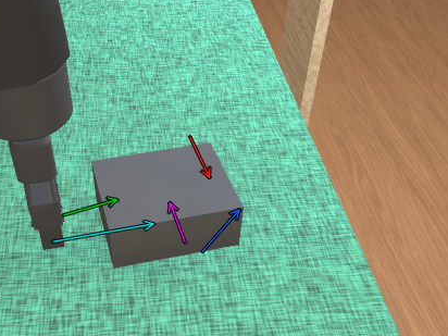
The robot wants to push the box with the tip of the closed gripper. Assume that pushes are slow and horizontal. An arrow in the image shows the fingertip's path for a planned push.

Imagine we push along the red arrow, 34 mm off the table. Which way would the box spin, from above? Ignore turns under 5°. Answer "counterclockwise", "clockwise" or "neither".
clockwise
